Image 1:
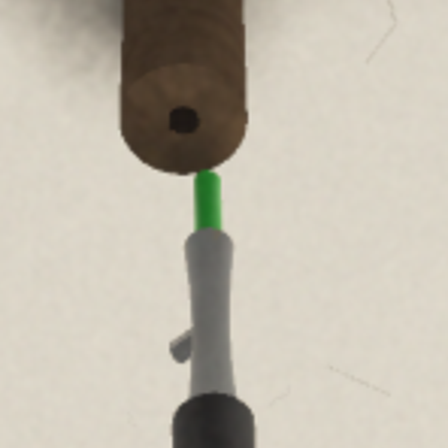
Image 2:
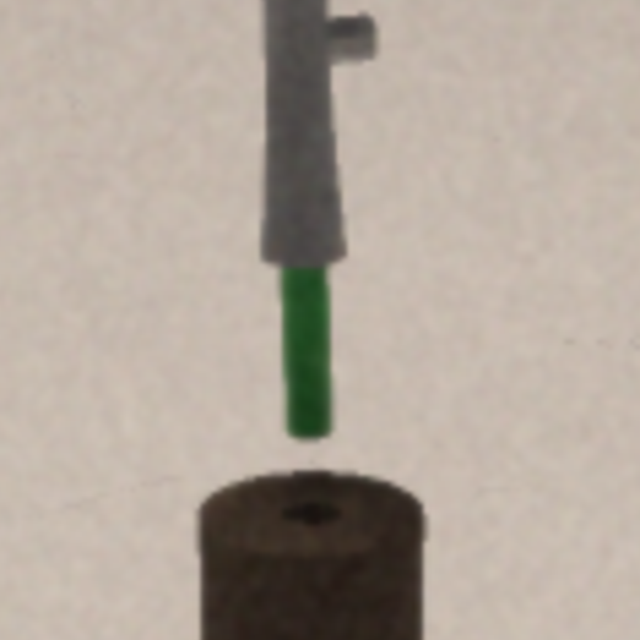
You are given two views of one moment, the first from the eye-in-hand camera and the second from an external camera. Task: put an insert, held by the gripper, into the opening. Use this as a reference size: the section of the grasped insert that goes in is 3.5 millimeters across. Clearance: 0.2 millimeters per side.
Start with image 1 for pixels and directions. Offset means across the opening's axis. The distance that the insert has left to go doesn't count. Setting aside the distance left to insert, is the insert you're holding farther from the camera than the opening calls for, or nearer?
Farther
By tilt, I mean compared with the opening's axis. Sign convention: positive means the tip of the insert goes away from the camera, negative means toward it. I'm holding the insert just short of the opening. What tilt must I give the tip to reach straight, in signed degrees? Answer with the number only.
-2
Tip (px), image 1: (207, 181)
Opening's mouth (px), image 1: (183, 121)
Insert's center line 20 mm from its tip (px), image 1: (209, 284)
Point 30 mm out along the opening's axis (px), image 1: (183, 286)
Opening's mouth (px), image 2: (311, 512)
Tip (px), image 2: (309, 431)
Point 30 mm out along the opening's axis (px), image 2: (308, 93)
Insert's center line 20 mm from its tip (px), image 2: (300, 161)
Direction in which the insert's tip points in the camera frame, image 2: [0.02, 0.87, 0.50]
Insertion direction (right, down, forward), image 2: [-0.01, 0.89, 0.46]
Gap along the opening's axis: 3 mm
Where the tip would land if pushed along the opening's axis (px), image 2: (309, 476)
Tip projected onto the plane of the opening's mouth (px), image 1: (207, 163)
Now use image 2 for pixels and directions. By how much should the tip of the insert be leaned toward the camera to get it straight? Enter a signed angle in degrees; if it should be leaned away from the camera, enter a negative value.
2°
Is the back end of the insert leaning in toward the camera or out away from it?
toward
